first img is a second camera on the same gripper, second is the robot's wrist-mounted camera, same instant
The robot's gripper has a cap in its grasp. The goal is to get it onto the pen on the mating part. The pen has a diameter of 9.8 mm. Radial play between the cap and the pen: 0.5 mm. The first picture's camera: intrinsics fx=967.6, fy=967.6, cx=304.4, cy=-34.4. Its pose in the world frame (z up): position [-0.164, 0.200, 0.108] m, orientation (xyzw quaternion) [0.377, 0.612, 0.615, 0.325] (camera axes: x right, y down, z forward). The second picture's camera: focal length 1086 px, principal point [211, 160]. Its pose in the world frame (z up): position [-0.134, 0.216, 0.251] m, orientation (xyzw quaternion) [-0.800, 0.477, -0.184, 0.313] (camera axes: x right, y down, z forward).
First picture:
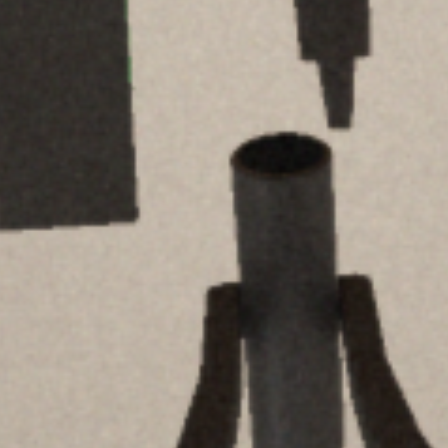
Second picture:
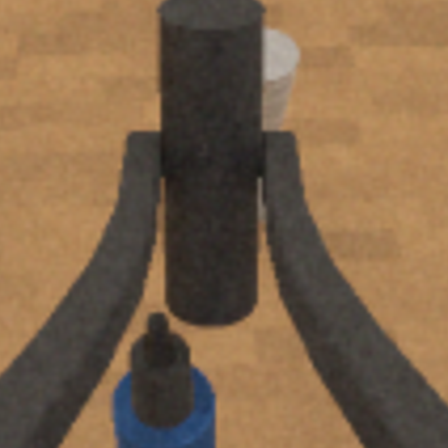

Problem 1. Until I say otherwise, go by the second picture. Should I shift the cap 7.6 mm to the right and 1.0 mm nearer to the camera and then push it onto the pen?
Not yet. That move goes the wrong way. Tilt the cap's rear end 18 degrees nearer to the camera, pivoting on its leading end. Shift the cap 7.6 mm to the left and 1.0 mm nearer to the camera. Then push it straight on.
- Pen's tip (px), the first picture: [340, 128]
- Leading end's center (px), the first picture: [281, 153]
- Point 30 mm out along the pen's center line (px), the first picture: [357, 374]
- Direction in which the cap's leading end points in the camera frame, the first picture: [-0.05, -0.96, -0.27]
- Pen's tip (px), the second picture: [157, 320]
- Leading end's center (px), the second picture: [211, 300]
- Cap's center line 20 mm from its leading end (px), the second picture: [211, 175]
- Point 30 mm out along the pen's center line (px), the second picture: [147, 176]
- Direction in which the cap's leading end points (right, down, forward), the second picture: [0.00, 0.87, 0.50]
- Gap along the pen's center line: 2.8 mm
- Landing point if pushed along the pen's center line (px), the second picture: [211, 311]
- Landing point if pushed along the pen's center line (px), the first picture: [279, 131]
